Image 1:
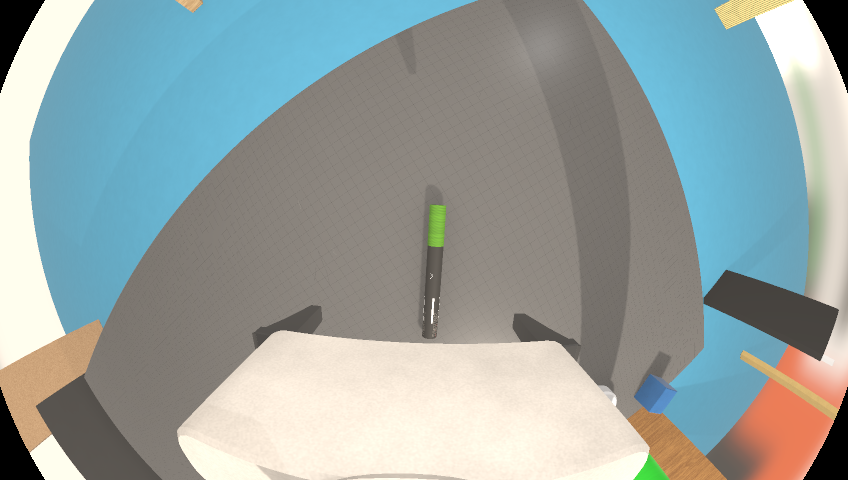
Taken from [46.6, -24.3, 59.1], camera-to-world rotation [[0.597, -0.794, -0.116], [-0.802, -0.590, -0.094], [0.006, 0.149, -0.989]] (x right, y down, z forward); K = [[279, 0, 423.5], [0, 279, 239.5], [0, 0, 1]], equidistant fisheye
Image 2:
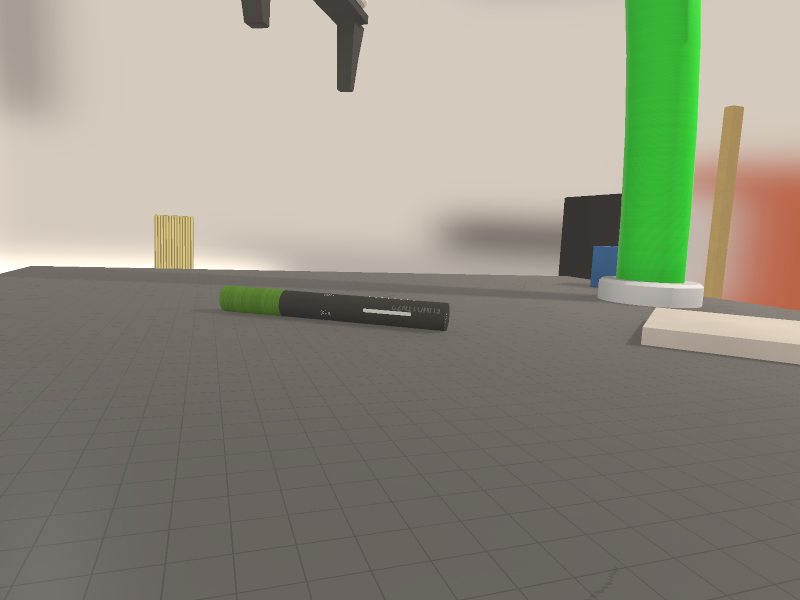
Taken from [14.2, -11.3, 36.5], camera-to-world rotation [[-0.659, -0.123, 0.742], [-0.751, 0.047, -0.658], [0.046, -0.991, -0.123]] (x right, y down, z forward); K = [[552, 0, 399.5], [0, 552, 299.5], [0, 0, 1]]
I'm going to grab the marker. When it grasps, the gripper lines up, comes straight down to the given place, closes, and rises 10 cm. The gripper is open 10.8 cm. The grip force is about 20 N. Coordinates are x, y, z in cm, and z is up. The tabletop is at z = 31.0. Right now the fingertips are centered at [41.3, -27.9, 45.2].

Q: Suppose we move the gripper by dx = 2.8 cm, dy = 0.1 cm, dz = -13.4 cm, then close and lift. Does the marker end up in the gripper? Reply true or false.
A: true

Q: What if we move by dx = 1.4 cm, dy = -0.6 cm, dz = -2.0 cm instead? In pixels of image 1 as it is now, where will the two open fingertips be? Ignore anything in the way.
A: [351, 290] and [524, 295]

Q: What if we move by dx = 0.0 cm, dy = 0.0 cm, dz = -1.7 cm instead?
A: [330, 302] and [505, 309]

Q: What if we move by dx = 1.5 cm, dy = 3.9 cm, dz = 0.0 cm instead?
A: [279, 251] and [477, 260]

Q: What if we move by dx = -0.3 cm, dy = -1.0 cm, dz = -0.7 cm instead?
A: [337, 322] and [518, 327]

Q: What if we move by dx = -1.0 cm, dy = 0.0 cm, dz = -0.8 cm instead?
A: [318, 319] and [498, 327]

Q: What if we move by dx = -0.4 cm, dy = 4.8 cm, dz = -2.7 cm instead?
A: [275, 257] and [438, 266]

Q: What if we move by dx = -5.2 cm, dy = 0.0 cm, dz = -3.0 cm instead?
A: [303, 345] and [451, 356]

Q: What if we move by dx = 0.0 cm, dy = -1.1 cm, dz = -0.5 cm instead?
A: [340, 320] and [523, 325]
